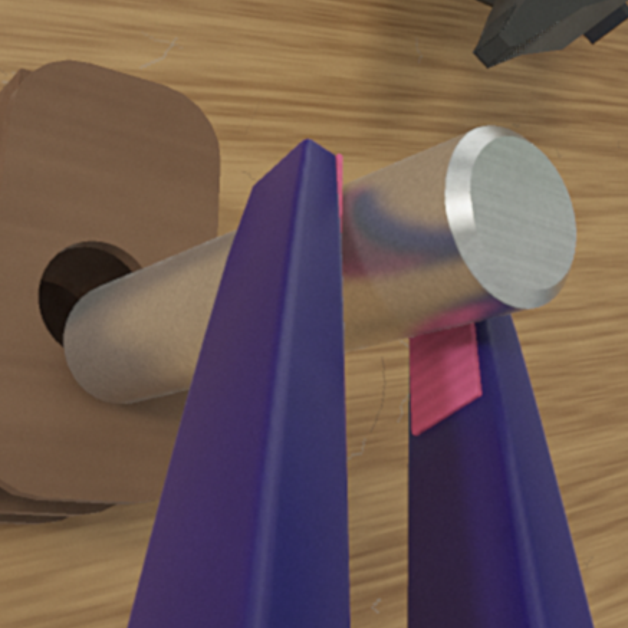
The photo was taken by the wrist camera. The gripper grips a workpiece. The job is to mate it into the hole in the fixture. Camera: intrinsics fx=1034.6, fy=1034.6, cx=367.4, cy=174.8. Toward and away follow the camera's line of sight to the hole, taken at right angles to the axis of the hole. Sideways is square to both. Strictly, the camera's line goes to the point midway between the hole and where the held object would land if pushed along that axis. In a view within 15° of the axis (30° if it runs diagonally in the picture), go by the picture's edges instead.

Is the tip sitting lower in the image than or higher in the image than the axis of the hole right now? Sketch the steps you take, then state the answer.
Tip at [115, 344], hole at [98, 299]
Gap along the axis ≈ 1.9 mm
Pushed straight in, it lands at [111, 346]
Its miss has a component of 47.7 px toward the bottom of the picture
Scale that way ≈ 4.97 px/mm
Offset = 47.7 / 4.97 = 9.6 mm
Answer: Lower
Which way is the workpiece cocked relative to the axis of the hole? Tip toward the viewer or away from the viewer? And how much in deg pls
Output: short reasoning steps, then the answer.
If it were straight, the workpiece would be seen about 27° from end-on
It's seen about 29° from end-on
Its back end leans 29 - 27 = 2° away from the viewer, so its tip points toward the viewer
Answer: 2 degrees toward
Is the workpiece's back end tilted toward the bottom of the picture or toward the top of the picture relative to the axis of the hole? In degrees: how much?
4 degrees down
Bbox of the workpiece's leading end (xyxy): [69, 295, 159, 394]
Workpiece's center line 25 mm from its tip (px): [180, 323]
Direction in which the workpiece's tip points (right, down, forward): [-0.65, 0.27, 0.71]
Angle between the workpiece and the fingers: 70 degrees
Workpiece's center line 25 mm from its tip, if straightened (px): [173, 316]
